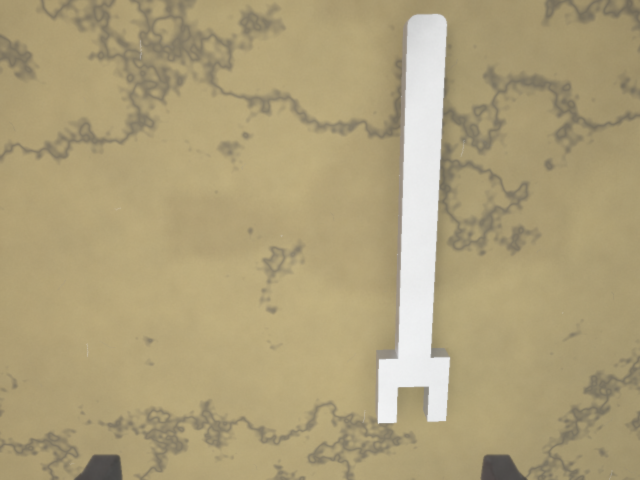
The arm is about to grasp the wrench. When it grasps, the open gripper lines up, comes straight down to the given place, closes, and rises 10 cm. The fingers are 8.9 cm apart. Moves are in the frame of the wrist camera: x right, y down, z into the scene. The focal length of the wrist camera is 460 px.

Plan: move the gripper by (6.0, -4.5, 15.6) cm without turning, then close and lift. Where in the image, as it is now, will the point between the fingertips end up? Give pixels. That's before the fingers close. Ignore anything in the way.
(416, 259)

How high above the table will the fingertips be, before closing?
0.6 cm

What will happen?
It's held firmly, and lifts cleanly.

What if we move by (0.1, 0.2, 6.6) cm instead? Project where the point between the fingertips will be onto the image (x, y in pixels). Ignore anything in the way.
(311, 389)

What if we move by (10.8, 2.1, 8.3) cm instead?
(561, 419)

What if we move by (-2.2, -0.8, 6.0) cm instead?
(250, 367)

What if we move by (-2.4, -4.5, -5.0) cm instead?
(114, 320)

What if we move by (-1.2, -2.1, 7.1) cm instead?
(280, 326)

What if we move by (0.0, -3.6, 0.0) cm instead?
(303, 322)
